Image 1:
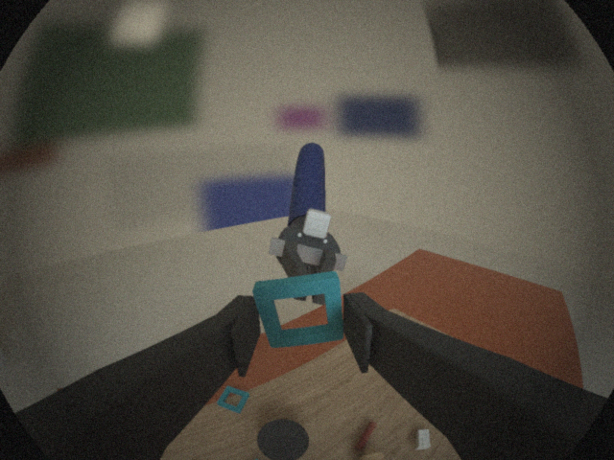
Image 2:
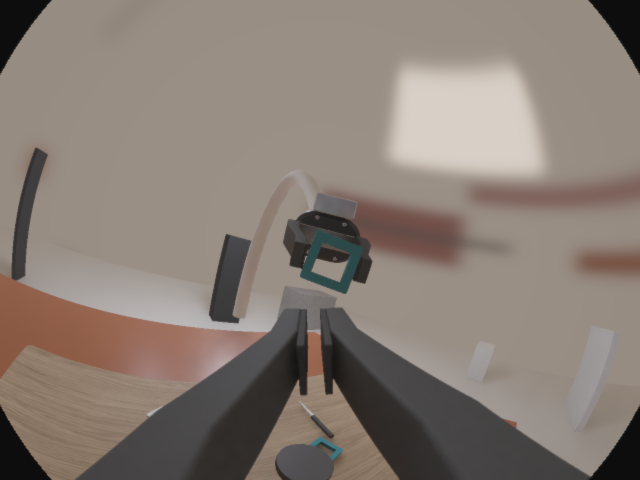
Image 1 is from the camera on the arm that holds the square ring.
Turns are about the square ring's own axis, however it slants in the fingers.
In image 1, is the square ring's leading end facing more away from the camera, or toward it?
Away
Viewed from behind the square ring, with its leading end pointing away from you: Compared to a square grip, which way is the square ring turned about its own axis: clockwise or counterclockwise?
Counterclockwise
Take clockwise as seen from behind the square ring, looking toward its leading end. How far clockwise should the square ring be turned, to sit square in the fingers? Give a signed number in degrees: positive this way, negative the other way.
+7.3
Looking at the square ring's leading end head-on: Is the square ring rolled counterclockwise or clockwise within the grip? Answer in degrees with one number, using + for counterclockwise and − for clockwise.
-7.3
